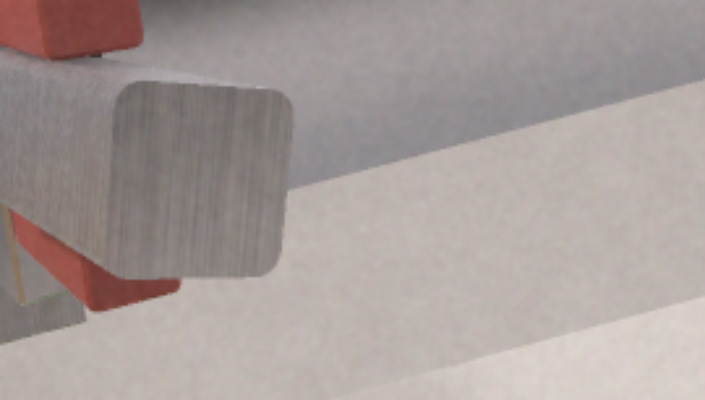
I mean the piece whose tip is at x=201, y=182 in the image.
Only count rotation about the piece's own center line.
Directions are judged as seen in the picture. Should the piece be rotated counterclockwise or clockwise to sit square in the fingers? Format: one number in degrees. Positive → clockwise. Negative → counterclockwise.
-14

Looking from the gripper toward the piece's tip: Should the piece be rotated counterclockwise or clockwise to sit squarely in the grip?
clockwise

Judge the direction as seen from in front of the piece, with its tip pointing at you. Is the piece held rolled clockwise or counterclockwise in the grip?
clockwise
